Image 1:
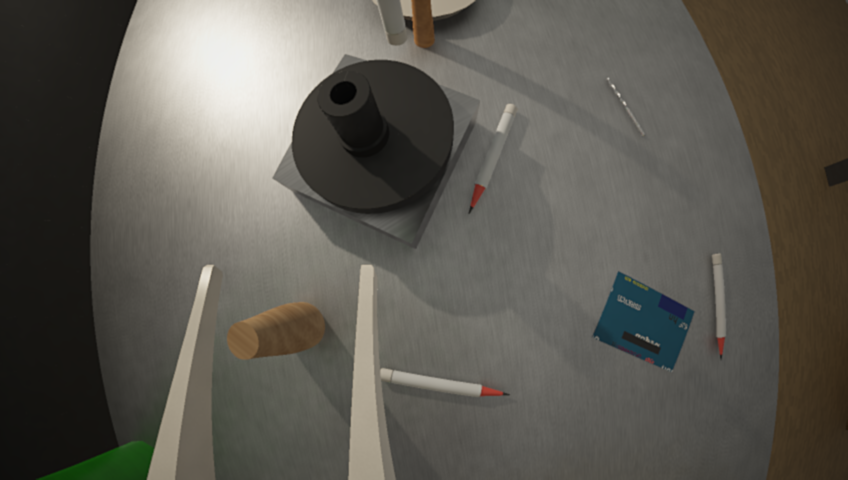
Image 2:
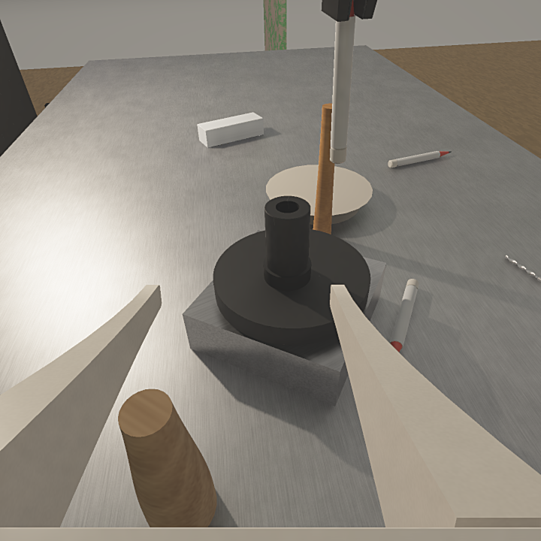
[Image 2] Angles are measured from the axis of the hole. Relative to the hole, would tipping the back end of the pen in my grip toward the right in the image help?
Yes
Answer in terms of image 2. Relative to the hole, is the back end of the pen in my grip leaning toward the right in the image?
No
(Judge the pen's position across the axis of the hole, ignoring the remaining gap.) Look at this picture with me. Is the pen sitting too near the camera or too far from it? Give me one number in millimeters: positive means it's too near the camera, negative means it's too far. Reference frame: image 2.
-16 mm
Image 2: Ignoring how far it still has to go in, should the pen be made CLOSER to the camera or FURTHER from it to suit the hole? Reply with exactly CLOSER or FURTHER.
CLOSER
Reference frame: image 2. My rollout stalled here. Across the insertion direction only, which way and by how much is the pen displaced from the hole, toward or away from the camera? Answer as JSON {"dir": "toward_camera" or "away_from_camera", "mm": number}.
{"dir": "away_from_camera", "mm": 16}
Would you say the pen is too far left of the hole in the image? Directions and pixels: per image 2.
No
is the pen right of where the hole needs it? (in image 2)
yes
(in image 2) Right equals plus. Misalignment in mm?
28 mm
